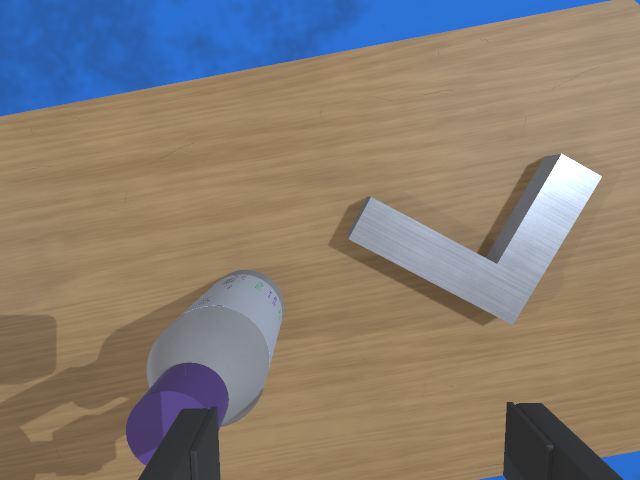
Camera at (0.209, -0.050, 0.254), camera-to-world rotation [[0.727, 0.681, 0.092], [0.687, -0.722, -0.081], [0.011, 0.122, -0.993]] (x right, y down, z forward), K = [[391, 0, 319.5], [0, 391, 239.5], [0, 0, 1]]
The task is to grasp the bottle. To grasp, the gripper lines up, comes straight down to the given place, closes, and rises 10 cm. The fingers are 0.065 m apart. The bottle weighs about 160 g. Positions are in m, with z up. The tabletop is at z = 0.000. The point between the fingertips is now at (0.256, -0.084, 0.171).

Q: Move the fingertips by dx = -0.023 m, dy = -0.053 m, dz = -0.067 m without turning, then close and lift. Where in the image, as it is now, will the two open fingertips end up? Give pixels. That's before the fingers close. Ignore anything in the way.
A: (128, 389) and (290, 387)

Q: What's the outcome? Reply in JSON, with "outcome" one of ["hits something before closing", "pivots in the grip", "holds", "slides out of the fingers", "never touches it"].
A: {"outcome": "holds"}

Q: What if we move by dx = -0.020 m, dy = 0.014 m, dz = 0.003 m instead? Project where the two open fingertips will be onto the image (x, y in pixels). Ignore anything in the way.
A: (187, 347) and (491, 343)

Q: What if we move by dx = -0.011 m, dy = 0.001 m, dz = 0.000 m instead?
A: (185, 409) and (474, 404)

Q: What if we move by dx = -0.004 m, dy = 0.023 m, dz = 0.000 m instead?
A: (272, 360) and (564, 356)

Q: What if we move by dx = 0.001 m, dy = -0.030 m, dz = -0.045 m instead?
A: (195, 418) and (381, 415)

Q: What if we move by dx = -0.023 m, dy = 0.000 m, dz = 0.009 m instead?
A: (121, 400) and (448, 395)
